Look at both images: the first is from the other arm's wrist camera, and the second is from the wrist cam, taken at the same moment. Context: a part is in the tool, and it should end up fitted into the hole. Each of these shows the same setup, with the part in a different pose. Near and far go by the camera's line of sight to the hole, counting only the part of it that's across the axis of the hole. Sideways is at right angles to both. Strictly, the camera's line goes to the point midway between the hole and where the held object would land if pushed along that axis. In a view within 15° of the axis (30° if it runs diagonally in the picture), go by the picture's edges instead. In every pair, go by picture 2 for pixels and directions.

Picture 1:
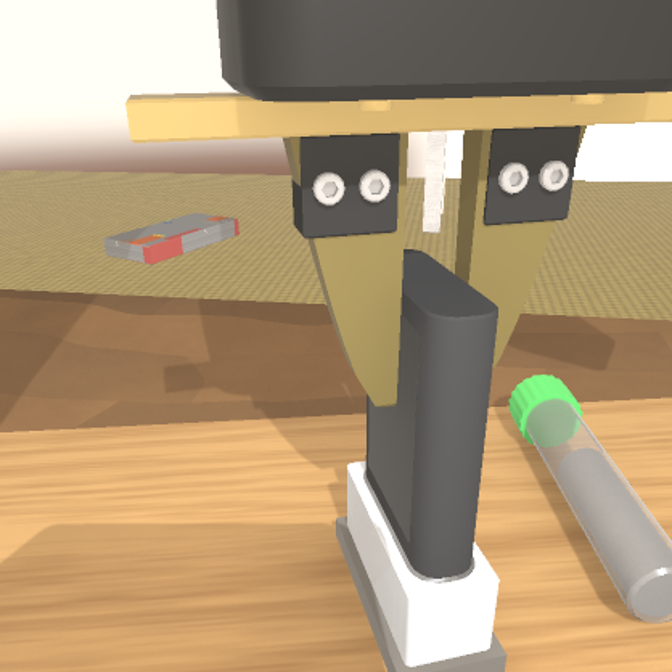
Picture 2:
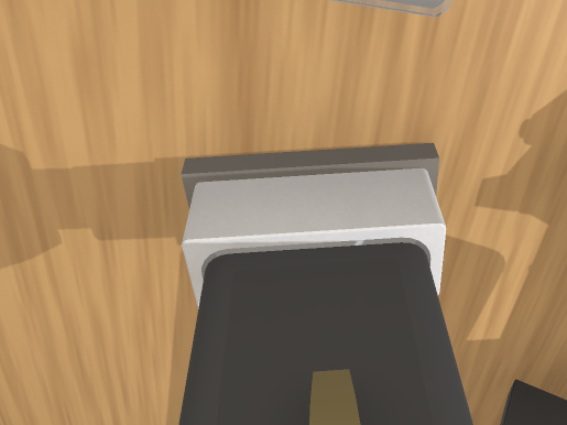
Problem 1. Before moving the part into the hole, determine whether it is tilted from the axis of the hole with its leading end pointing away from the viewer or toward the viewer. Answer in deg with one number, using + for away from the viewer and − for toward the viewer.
0
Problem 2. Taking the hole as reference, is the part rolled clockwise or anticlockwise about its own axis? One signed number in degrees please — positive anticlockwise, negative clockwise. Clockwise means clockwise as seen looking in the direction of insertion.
0
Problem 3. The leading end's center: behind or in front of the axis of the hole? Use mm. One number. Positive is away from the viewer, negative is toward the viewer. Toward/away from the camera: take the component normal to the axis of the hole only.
0
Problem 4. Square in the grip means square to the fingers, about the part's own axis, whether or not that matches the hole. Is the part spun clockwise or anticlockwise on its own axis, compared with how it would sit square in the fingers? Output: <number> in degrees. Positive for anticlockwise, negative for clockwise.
0
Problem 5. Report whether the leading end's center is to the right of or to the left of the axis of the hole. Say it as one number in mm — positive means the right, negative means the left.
0
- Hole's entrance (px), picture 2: (317, 271)

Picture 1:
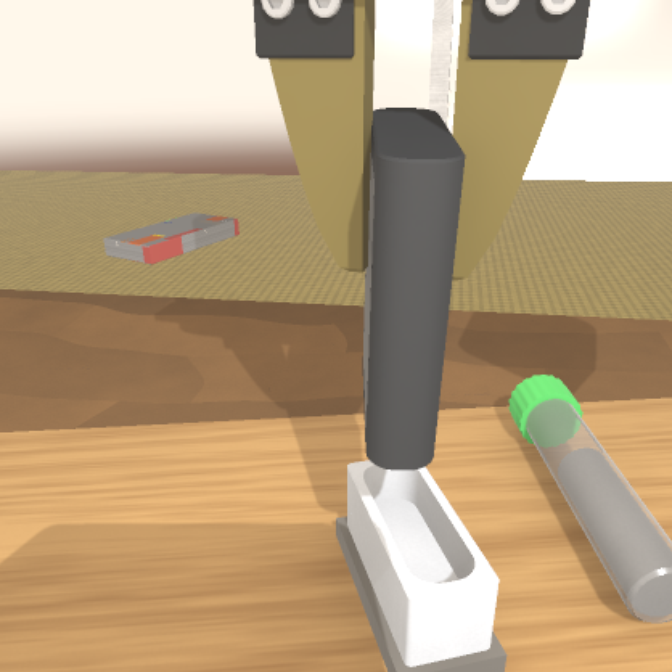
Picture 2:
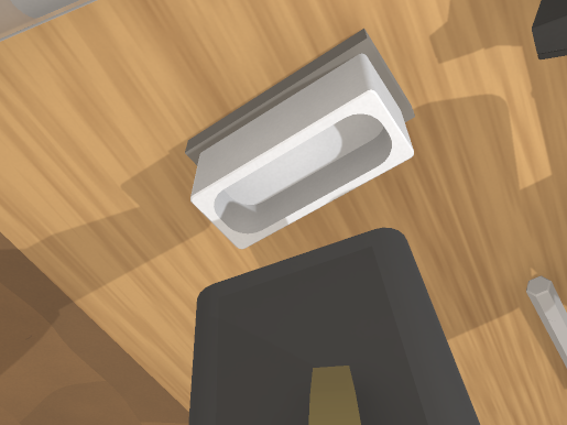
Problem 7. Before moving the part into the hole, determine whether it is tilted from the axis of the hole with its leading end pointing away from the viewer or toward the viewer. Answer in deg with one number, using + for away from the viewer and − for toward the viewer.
2
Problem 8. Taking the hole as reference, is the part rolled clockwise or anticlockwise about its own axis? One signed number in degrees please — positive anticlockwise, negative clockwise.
-15
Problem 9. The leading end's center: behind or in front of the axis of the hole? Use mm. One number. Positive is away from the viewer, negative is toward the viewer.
6
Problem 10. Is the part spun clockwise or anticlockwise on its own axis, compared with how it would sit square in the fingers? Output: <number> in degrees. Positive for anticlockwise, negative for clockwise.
15
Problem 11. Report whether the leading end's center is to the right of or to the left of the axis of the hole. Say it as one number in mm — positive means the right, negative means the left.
0
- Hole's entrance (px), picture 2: (300, 177)

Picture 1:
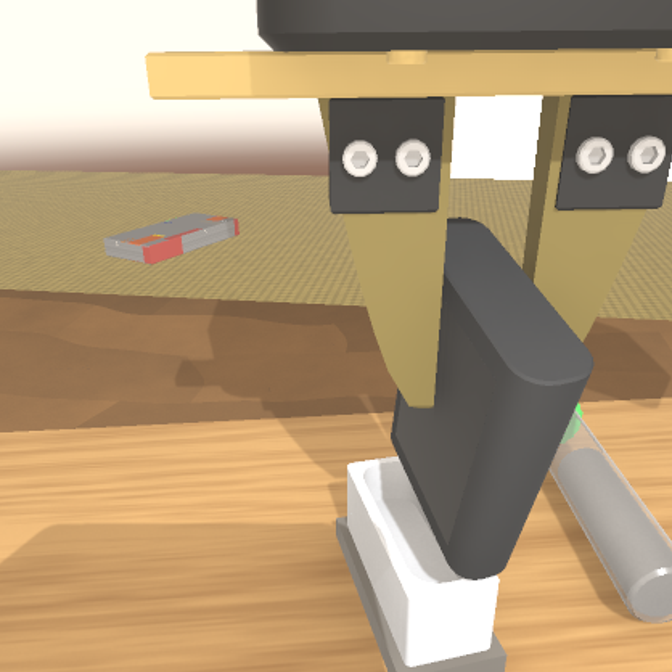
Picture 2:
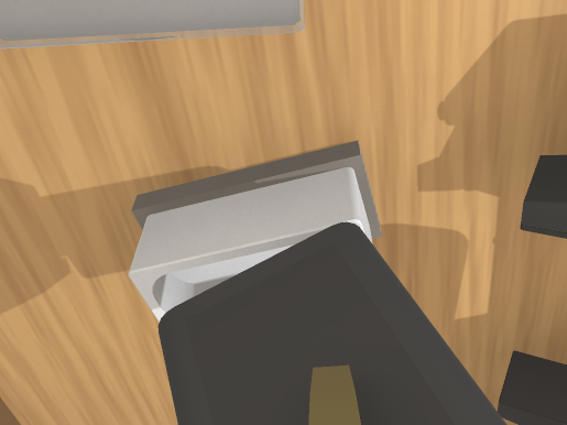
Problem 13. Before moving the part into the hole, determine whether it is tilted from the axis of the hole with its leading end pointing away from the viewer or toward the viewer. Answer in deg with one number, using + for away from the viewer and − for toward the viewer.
5
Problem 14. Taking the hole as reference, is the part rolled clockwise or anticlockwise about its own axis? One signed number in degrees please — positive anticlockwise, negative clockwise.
3
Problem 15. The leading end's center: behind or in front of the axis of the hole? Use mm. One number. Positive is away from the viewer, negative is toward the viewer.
-7
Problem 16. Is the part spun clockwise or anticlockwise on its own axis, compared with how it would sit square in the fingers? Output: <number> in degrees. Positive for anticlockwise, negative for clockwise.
15
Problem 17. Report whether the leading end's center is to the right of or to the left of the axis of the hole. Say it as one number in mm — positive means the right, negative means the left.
2
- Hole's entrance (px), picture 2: (256, 281)

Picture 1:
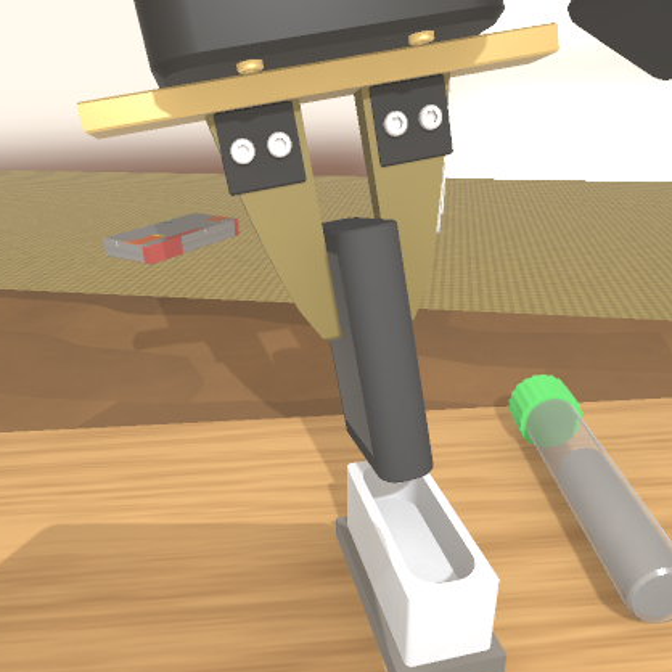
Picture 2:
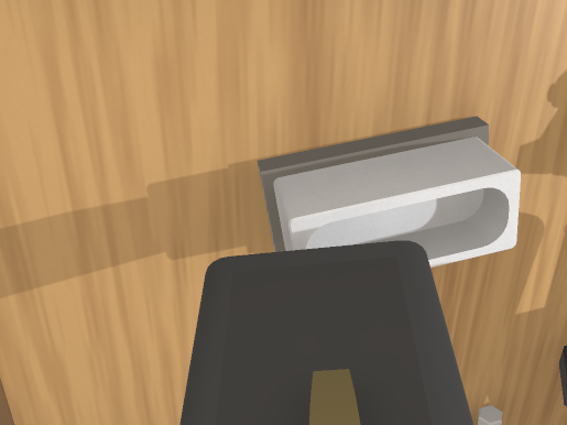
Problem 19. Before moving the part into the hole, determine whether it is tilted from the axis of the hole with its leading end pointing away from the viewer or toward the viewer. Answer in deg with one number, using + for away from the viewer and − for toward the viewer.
-3
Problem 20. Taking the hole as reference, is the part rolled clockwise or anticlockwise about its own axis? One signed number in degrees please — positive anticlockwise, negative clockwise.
-1
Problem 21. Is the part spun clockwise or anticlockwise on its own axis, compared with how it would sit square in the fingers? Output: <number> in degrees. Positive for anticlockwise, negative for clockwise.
2
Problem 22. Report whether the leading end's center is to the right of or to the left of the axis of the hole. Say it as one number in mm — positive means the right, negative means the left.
-21
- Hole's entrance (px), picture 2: (410, 235)

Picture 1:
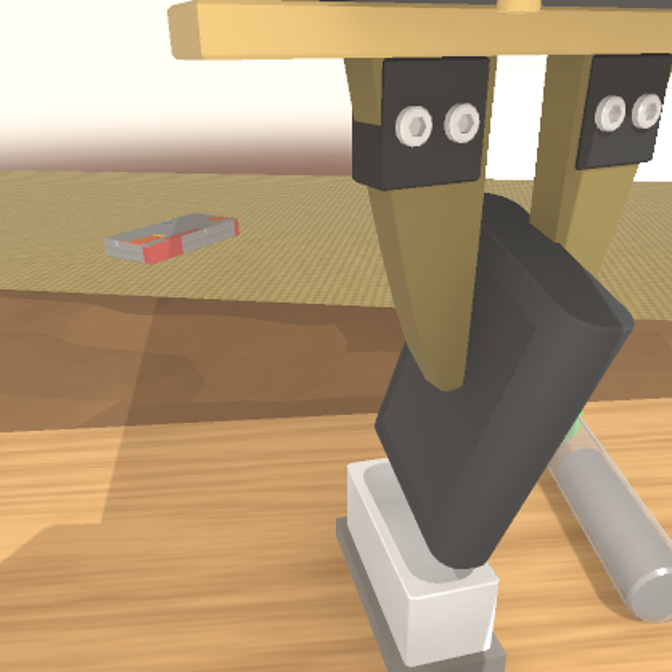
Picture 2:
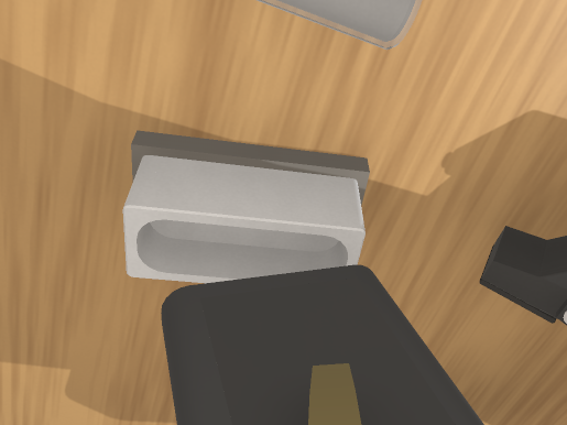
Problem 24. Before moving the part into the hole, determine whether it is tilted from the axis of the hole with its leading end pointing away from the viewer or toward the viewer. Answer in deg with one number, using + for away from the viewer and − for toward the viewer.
11
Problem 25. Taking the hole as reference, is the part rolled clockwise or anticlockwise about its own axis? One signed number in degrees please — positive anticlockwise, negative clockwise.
4
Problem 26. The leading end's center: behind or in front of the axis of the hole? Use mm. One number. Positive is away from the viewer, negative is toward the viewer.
0
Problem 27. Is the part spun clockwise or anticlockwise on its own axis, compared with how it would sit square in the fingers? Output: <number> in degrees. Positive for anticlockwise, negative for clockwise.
-10
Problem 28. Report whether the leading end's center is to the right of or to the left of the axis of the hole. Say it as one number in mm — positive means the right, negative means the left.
7
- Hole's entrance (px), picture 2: (244, 254)

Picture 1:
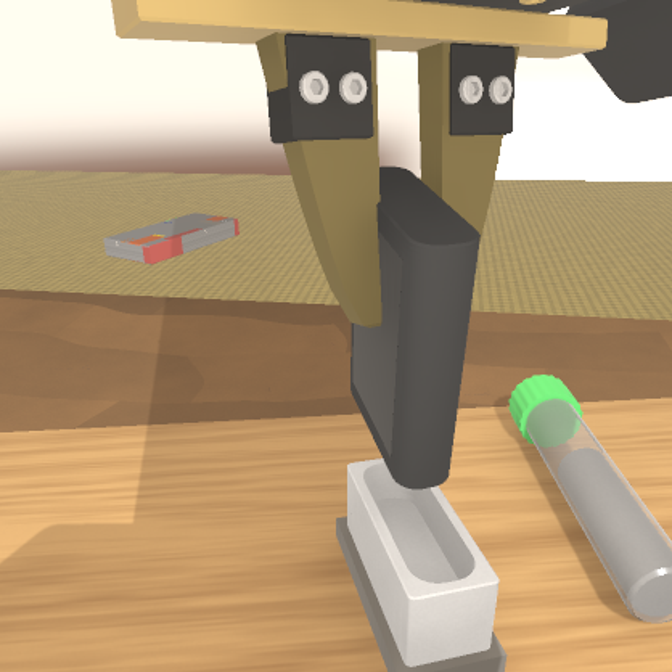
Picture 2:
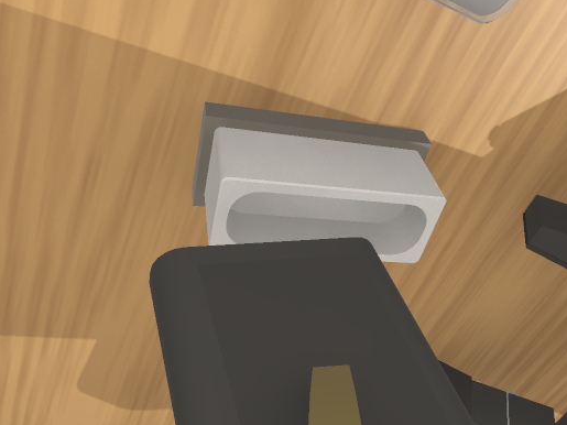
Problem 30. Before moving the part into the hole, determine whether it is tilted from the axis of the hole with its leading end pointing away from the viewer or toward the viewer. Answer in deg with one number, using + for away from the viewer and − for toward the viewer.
-5
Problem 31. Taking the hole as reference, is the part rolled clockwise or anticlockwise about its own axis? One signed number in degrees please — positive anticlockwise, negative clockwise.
1
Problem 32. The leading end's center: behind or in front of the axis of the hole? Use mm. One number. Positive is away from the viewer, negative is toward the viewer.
-7
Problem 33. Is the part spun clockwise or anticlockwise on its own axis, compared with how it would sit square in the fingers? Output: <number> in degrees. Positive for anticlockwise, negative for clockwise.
-15
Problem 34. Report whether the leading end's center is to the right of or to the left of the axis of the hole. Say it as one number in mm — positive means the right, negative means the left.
-14
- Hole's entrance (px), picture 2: (330, 225)
